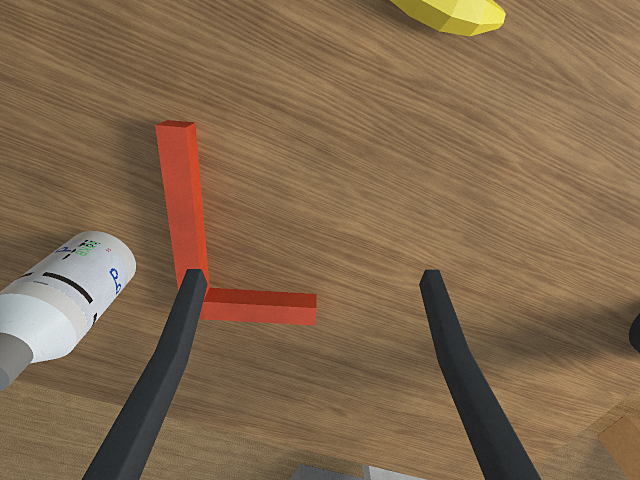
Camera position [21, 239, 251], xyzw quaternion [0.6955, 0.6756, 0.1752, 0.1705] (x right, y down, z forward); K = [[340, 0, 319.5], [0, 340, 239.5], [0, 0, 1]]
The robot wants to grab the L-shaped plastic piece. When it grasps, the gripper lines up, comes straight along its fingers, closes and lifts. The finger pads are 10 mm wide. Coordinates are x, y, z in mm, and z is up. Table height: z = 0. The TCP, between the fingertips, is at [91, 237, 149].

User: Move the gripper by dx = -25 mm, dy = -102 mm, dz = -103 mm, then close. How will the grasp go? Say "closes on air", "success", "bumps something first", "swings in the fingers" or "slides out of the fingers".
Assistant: closes on air
